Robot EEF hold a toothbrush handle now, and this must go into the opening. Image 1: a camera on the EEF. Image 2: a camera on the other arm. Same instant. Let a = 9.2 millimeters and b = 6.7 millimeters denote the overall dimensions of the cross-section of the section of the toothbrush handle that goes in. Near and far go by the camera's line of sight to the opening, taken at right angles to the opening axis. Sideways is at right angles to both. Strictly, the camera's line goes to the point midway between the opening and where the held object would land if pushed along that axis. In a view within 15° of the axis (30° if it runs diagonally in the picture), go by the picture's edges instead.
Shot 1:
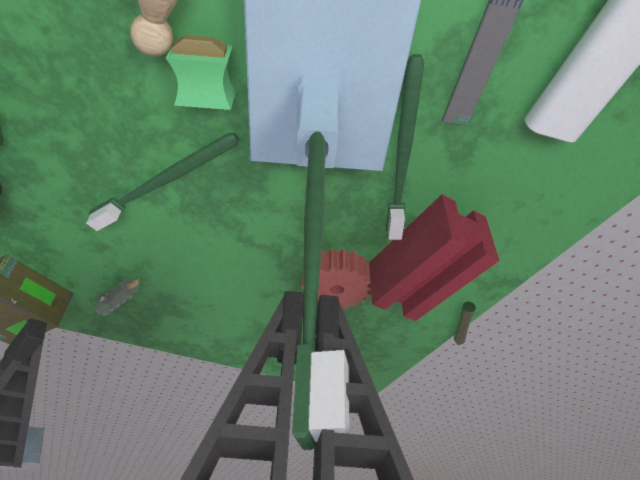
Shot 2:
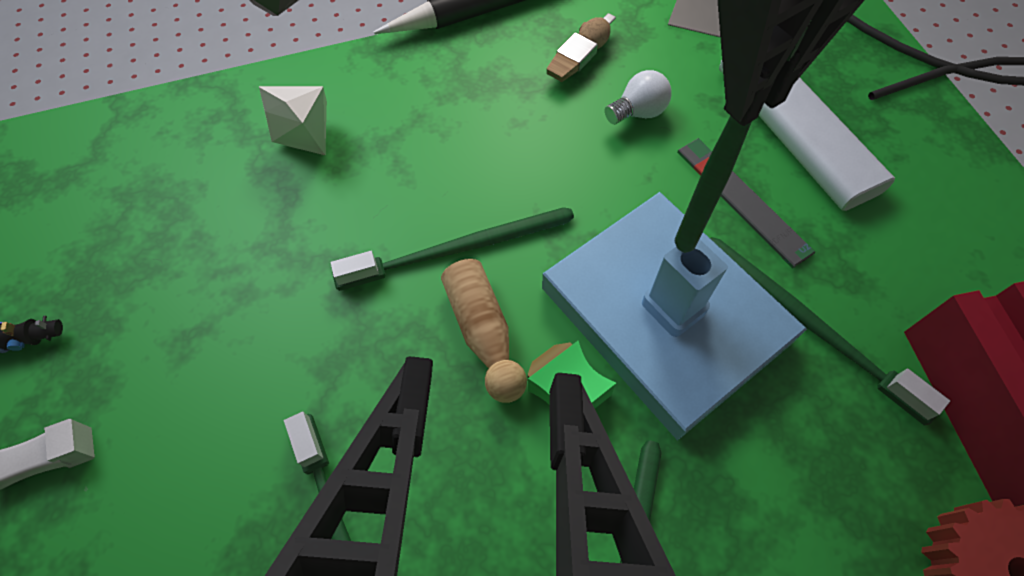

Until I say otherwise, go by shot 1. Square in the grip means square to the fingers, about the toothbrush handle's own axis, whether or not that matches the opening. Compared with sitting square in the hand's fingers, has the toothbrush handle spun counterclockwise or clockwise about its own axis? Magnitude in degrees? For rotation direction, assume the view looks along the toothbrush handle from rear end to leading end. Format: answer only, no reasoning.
counterclockwise, 18 degrees
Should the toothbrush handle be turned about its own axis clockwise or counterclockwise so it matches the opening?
clockwise
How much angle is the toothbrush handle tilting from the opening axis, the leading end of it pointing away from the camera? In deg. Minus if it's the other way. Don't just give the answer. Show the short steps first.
If it were straight, the toothbrush handle would be seen about 35° from end-on
It's seen about 36° from end-on
Its rear end leans 36 - 35 = 1° farther from the camera, so its leading end points closer to the camera
Answer: -1
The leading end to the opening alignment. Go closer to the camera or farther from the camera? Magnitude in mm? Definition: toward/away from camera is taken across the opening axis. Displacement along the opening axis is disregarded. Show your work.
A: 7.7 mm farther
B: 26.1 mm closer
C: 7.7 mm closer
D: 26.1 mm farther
Shot 1: leading end at x=317, y=136, opening at x=316, y=149
Shot 2: leading end at x=682, y=247, opening at x=695, y=261
Let g be the gap along the axis, d the offset away from shot 1's camera, and s the offset to the right in shot 1
s ≈ 0.2 mm
In shot 1 it looks -5.6 mm out along the axis: 0.6 g + 0.8 d = -5.6
In shot 2 it looks 3.1 mm out along the axis: 0.54 g - 0.31 d + 0.79 s = 3.1
Solving: g = 1.0 mm, d = -7.7 mm
Answer: A
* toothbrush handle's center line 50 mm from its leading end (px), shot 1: x=314, y=217
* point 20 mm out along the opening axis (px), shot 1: x=315, y=178
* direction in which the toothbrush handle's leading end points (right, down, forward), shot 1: [0.02, -0.74, 0.67]
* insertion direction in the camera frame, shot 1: [0.02, -0.74, 0.68]
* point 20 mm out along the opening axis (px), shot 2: x=708, y=236
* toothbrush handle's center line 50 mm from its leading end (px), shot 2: x=715, y=174
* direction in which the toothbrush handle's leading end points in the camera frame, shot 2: [0.01, 0.45, 0.89]
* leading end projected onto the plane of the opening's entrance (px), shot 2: x=682, y=248
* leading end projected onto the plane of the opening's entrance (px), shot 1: x=317, y=135
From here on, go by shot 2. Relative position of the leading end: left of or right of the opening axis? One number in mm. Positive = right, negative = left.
-7.1
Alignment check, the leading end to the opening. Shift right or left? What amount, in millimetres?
right, 7.1 mm
